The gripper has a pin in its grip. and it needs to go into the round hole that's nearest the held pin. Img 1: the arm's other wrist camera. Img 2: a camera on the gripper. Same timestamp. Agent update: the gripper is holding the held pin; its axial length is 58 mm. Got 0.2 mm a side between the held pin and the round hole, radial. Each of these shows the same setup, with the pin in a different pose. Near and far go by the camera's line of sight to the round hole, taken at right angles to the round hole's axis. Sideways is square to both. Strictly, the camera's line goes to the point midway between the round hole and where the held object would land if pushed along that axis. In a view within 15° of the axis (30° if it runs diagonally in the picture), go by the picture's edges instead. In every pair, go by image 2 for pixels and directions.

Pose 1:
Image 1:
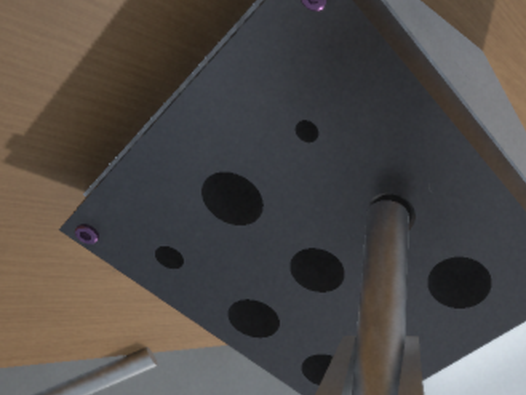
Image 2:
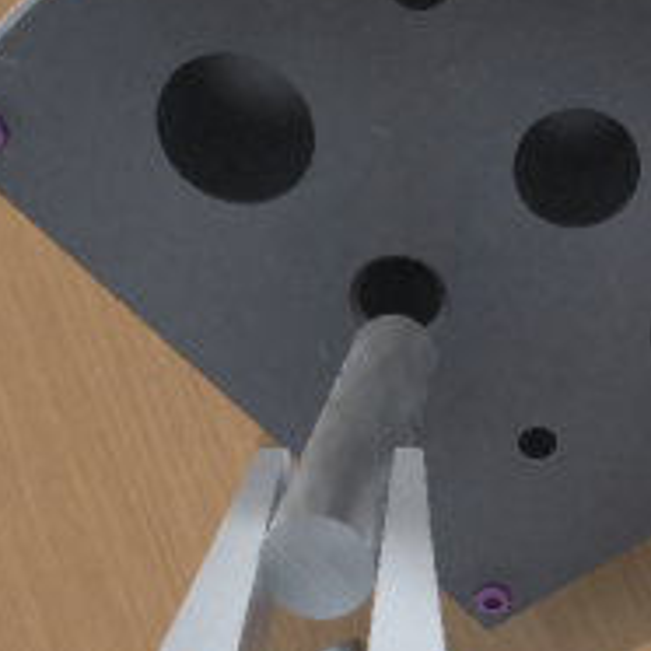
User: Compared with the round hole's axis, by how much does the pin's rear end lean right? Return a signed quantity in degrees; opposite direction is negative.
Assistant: -3.9

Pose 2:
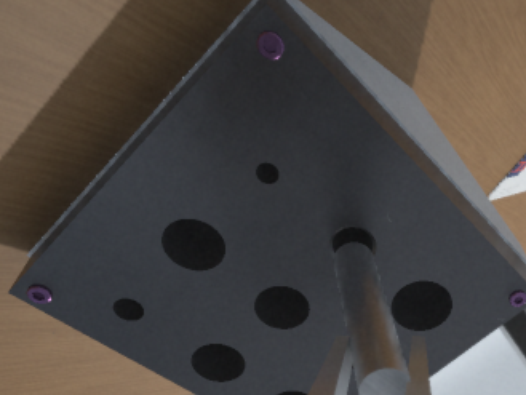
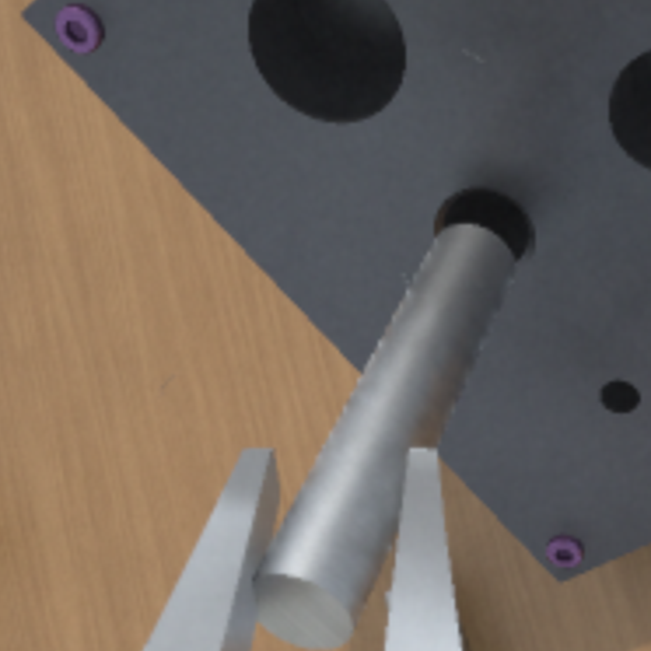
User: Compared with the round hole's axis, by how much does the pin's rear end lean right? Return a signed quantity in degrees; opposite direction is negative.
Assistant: -2.8
